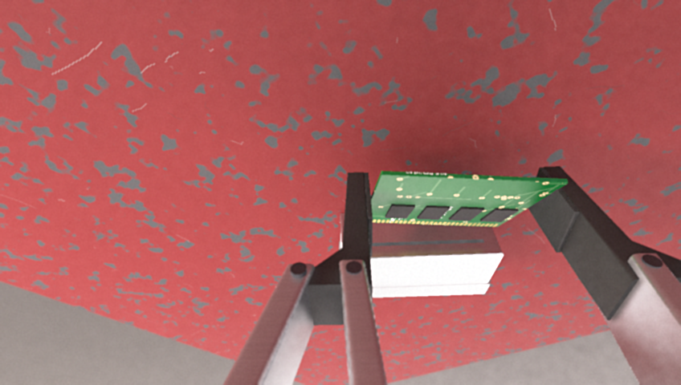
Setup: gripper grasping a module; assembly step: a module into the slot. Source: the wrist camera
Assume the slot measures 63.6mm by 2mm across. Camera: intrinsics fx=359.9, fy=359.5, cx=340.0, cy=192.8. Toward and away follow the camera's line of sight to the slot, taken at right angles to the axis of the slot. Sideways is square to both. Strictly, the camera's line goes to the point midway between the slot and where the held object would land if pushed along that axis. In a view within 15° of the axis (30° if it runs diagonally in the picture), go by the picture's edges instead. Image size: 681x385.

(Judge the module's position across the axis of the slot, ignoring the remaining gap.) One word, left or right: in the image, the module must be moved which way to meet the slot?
left
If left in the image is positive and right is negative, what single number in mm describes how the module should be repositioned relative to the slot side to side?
+2.6 mm
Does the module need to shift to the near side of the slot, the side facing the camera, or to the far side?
near
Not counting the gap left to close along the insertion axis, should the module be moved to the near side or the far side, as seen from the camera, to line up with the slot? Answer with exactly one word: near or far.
near
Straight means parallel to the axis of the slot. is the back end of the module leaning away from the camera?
no
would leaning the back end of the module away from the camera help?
yes
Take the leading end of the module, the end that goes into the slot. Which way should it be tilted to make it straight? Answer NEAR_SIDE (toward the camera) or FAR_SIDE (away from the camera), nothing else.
NEAR_SIDE
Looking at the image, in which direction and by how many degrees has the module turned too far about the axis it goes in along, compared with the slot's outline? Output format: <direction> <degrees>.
clockwise 2
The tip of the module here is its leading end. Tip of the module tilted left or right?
Left
